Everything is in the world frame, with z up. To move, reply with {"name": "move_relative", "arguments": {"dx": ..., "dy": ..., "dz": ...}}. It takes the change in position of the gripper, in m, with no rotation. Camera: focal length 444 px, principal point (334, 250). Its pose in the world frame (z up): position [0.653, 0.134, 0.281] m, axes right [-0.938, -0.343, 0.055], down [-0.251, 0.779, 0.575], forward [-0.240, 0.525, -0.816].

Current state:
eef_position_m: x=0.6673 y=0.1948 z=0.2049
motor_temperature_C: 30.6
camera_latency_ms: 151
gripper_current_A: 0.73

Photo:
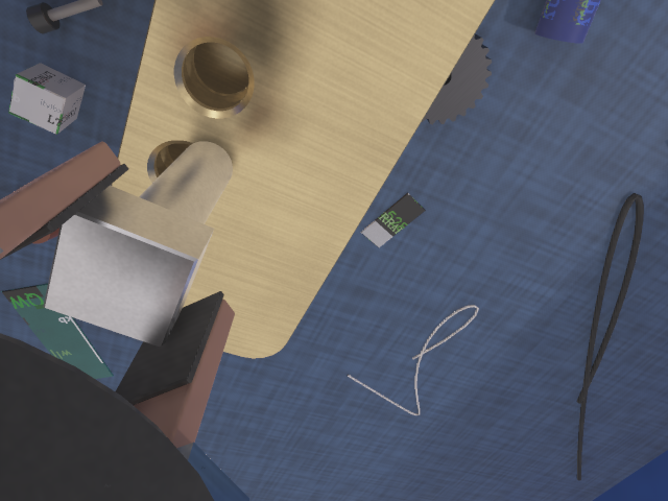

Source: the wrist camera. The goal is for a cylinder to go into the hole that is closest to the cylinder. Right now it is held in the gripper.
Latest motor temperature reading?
30.6 C
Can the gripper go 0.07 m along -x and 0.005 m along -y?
{"name": "move_relative", "arguments": {"dx": -0.0700, "dy": -0.0050, "dz": 0.0000}}
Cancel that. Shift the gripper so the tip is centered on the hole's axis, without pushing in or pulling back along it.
{"name": "move_relative", "arguments": {"dx": 0.0069, "dy": 0.0061, "dz": 0.0000}}
